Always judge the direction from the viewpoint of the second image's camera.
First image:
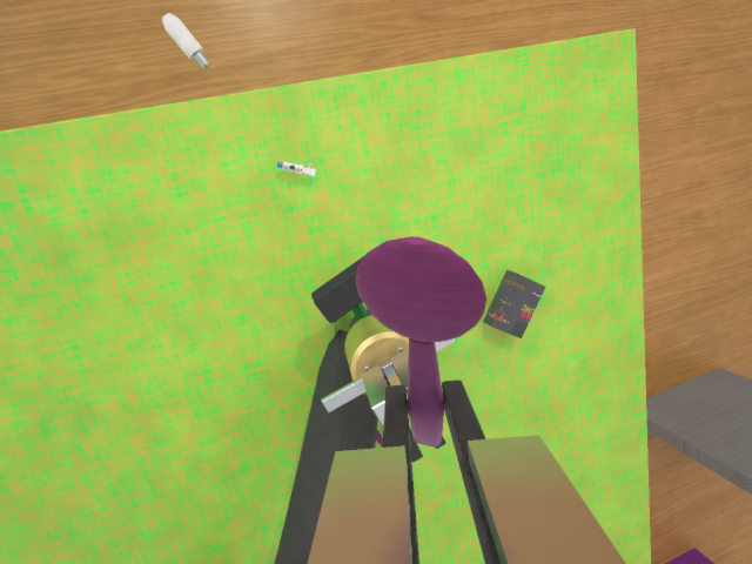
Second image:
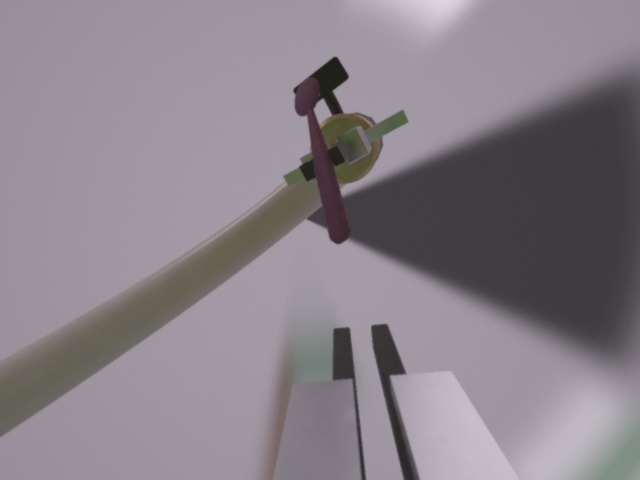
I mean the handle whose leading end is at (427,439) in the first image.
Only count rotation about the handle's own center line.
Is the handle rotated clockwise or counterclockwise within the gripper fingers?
counterclockwise
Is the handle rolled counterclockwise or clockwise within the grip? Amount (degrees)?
counterclockwise, 15.9 degrees
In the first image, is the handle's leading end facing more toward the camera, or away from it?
away
